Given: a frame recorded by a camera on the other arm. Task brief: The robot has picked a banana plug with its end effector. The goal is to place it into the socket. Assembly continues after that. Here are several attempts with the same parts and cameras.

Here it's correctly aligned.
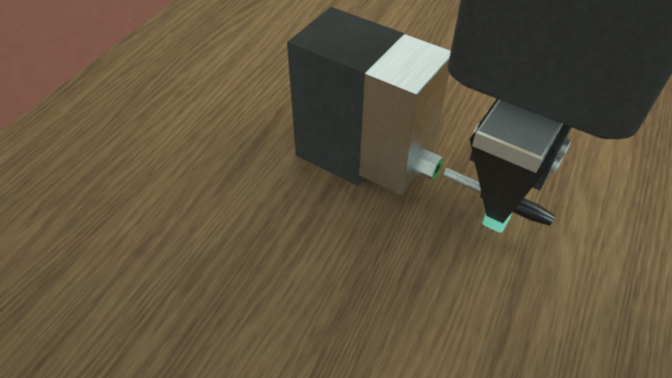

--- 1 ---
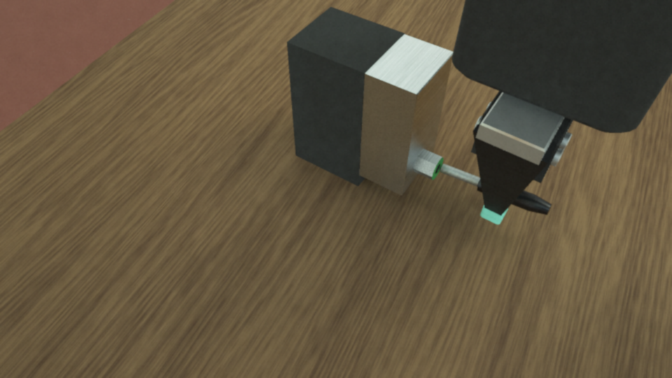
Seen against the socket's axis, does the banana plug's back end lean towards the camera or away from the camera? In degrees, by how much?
4.4° towards
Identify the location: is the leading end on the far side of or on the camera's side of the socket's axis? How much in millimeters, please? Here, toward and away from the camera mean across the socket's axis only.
4 mm to the far side
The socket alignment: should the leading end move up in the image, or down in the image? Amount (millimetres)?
1 mm down
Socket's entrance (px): (437,168)

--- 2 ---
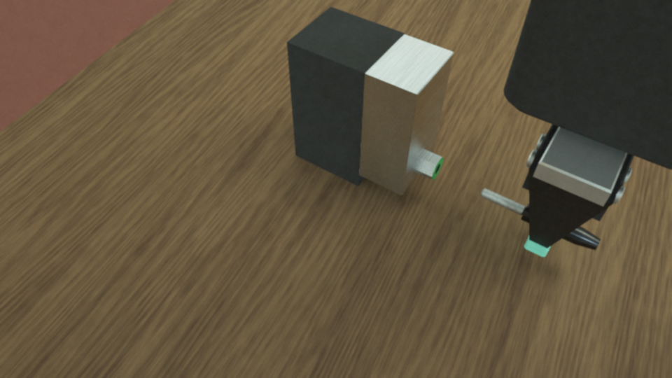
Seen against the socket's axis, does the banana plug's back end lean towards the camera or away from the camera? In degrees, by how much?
0.0°
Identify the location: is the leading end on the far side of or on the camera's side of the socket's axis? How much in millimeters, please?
1 mm to the camera's side
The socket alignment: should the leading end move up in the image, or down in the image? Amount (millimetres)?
1 mm up
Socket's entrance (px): (437,168)

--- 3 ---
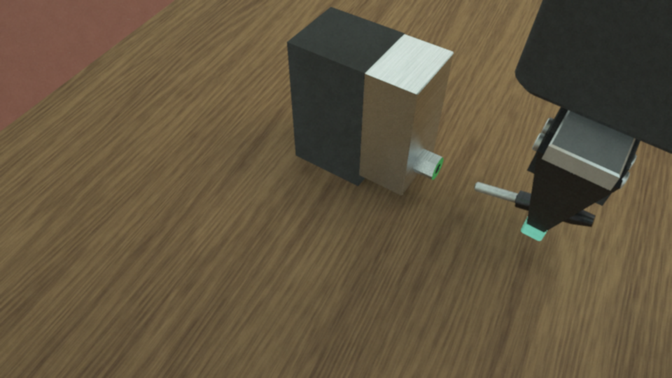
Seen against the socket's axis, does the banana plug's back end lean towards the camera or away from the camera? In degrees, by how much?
8.2° towards
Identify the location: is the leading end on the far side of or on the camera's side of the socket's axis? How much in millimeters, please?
4 mm to the far side
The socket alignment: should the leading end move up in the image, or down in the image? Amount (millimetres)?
0 mm
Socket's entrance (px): (437,168)
